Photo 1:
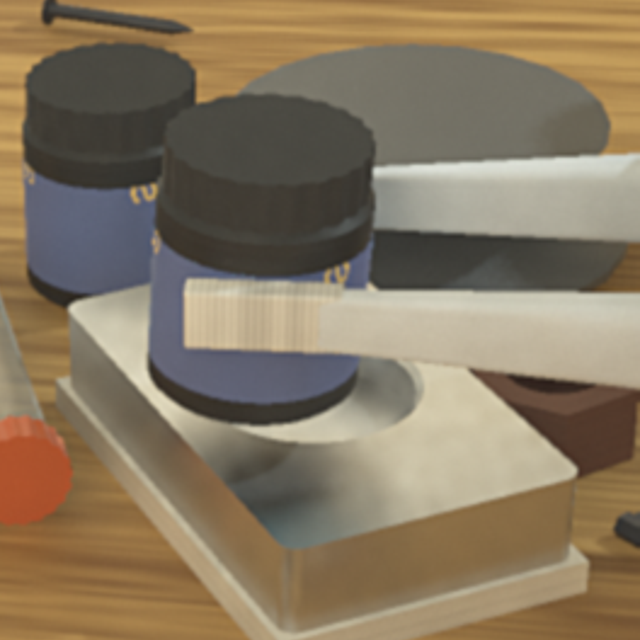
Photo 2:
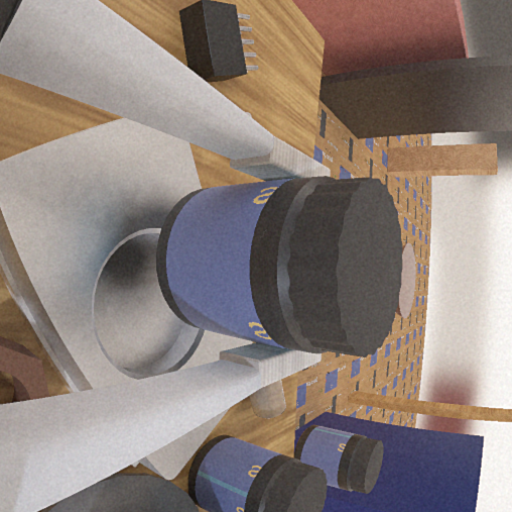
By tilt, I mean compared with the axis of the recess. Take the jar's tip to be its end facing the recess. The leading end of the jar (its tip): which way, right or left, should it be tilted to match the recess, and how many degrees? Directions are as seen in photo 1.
Right, 3°

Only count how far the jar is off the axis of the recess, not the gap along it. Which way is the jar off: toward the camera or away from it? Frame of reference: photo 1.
Toward the camera, 16.9 mm.

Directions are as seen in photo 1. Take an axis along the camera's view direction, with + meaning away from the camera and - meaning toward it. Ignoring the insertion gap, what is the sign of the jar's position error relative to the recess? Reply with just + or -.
-

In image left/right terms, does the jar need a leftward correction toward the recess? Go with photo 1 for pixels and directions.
No
